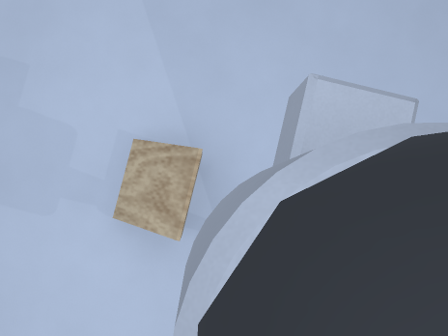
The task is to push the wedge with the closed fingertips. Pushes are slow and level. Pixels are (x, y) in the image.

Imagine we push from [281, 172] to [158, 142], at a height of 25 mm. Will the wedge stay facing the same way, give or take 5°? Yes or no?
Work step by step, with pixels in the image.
In the image, it goes mostly left.
The center of mass is at [165, 188].
The push's line passes above the center of mass.
Pushing left, above the center of mass, turns it counterclockwise.
Answer: No
